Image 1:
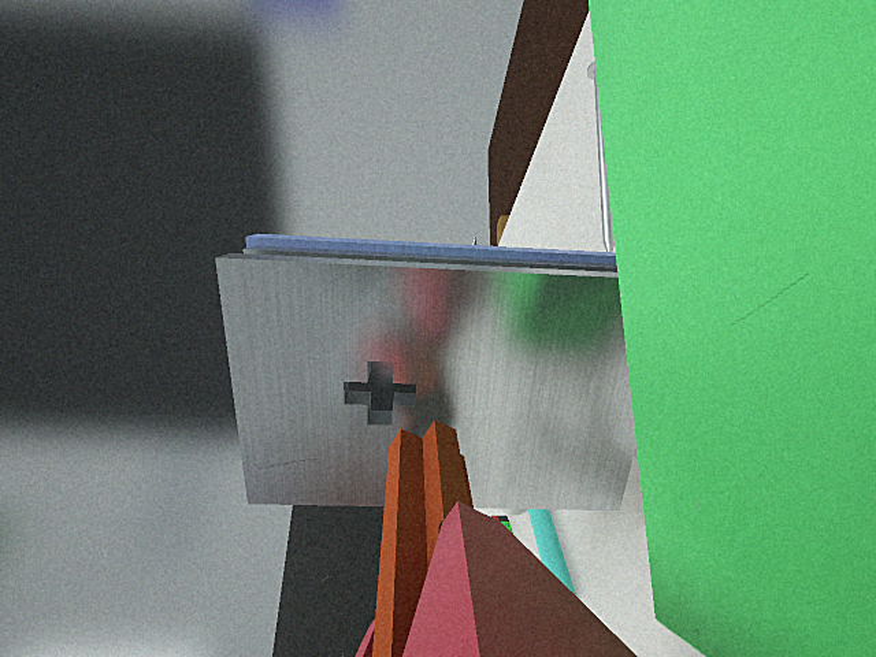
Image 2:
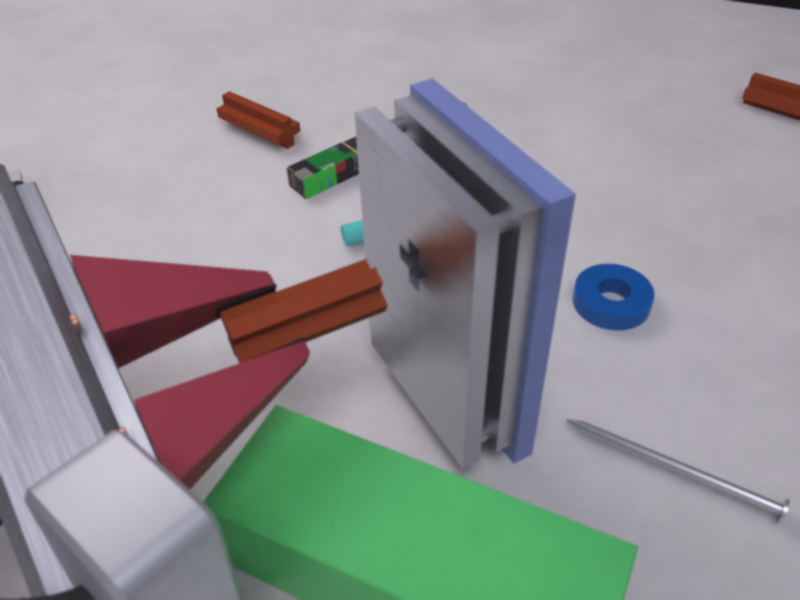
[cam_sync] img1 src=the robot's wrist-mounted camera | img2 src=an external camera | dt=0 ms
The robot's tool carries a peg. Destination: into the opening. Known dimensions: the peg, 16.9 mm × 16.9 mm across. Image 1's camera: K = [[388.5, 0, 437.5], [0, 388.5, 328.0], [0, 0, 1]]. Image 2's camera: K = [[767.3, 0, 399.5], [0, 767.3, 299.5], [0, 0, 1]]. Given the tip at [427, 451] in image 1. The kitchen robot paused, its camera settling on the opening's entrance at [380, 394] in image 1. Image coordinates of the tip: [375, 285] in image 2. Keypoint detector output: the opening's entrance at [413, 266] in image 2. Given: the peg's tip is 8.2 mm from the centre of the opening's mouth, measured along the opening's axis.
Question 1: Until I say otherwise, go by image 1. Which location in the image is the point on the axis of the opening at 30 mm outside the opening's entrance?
[361, 480]

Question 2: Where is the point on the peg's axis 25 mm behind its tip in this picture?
[432, 547]

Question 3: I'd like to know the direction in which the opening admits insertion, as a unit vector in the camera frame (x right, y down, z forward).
[-0.03, -0.33, 0.94]

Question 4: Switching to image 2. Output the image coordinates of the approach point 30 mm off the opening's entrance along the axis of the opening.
[323, 301]

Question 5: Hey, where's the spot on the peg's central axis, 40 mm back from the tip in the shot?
[255, 330]

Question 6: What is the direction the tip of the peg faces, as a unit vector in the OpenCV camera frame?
[0.89, -0.35, 0.28]

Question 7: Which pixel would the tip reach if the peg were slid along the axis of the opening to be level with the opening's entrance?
[398, 276]

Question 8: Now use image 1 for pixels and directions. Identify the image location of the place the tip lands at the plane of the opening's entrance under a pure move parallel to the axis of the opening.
[426, 431]

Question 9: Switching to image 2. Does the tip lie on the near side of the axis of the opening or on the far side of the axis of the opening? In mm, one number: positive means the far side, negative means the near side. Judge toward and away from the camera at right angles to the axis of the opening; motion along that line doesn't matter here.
15.5

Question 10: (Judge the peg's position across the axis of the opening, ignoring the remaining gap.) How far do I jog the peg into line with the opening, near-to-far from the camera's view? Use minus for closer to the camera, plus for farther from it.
-15.5 mm

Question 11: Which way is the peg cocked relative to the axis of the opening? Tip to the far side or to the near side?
near side

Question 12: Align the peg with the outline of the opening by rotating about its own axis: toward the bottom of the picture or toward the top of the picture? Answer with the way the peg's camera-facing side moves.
up

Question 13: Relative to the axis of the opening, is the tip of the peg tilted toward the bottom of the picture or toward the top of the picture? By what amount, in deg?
down, 1°
